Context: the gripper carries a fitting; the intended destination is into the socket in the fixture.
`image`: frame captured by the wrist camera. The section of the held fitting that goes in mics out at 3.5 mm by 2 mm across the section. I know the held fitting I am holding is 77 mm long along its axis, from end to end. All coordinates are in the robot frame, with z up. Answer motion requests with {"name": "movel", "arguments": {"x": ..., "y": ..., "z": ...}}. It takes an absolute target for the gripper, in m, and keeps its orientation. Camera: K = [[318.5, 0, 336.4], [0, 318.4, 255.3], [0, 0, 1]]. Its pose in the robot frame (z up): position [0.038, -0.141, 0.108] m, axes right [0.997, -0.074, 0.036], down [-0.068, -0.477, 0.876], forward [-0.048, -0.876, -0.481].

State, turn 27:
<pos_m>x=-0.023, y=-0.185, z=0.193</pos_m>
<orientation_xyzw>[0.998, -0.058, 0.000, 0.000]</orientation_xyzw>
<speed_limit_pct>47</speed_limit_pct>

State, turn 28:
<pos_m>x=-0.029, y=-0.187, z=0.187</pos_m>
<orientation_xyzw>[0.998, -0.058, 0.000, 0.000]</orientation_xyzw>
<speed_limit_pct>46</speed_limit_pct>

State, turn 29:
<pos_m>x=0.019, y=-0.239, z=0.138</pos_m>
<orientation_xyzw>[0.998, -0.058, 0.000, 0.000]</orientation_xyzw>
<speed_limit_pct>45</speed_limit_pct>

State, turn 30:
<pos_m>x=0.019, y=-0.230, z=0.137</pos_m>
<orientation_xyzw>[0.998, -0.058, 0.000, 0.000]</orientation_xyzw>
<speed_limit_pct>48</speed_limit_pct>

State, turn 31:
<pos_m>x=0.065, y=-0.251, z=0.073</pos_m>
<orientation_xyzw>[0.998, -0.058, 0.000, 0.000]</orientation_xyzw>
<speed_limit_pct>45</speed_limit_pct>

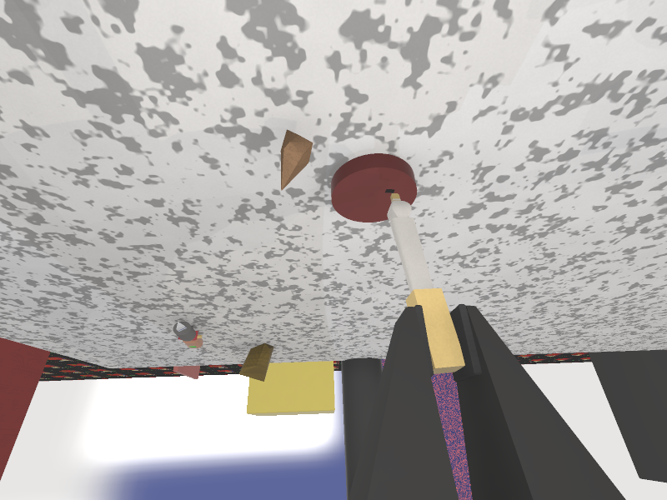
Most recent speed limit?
45%
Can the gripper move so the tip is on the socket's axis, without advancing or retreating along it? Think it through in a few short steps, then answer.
Now at x=0.065, y=-0.251, z=0.073
Move by x=-0.001, y=-0.006, z=0.000
x: 0.065 - 0.001 = 0.064
y: -0.251 - 0.006 = -0.257
z: 0.073 + 0.000 = 0.073
Answer: {"name": "movel", "arguments": {"x": 0.064, "y": -0.257, "z": 0.073}}
